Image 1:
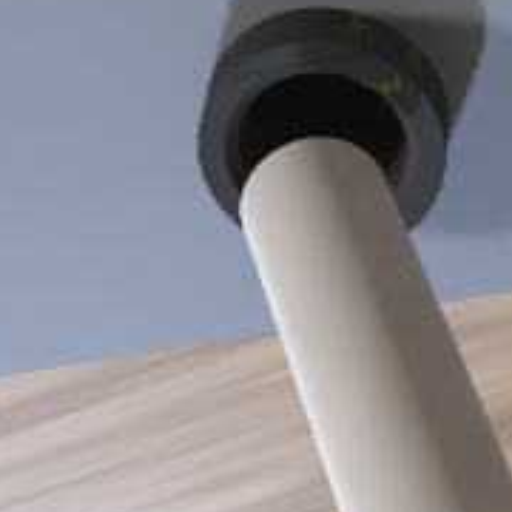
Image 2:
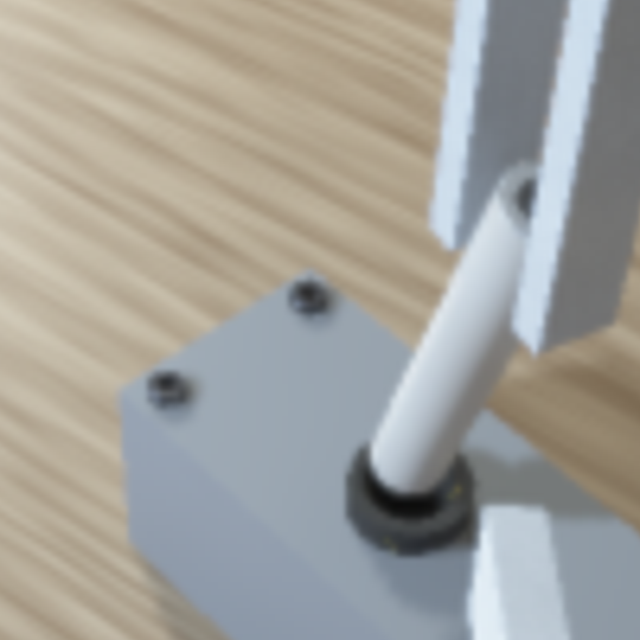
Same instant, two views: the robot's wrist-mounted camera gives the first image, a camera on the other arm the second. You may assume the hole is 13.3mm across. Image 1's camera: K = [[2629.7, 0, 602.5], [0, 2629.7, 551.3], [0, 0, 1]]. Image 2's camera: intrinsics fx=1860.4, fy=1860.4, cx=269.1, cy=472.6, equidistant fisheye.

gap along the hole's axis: 6.1 mm
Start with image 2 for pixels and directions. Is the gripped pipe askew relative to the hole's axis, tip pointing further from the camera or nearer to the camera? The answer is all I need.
further
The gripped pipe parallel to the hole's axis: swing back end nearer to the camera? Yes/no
no
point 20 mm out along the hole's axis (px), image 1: x=299, y=294
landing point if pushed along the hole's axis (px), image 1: x=321, y=163
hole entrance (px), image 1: x=322, y=153
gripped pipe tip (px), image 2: x=409, y=457
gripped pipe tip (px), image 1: x=314, y=203
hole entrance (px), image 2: x=411, y=481
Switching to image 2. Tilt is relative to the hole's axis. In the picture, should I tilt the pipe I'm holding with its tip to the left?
No
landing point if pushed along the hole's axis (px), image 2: x=406, y=483
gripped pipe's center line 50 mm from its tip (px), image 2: x=498, y=290
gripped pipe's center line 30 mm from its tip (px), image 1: x=400, y=426
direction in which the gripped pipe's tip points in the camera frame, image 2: [-0.15, 0.40, 0.90]
